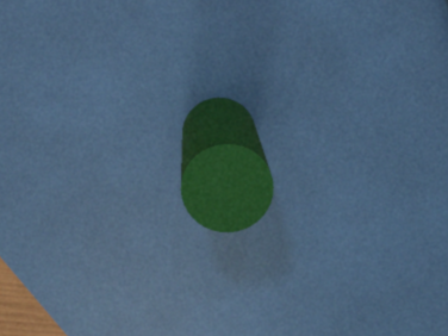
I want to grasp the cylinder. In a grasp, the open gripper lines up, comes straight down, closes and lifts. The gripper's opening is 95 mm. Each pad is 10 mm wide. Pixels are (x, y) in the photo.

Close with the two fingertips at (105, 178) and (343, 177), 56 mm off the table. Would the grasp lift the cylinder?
Yes
